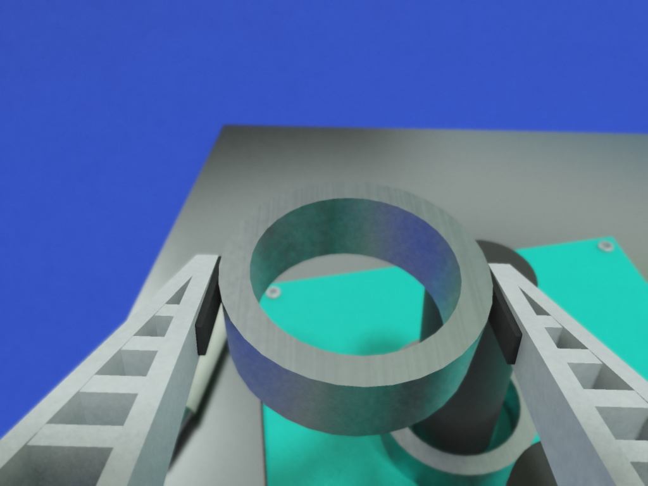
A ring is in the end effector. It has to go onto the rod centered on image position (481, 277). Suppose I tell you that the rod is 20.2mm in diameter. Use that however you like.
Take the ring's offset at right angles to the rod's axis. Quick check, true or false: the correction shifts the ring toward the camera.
False
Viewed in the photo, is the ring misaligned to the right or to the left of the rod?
Left
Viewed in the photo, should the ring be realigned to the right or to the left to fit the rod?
Right
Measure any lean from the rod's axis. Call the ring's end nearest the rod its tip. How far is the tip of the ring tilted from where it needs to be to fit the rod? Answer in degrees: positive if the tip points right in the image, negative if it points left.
-6°
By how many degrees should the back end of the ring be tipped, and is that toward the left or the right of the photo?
6°, toward the left.
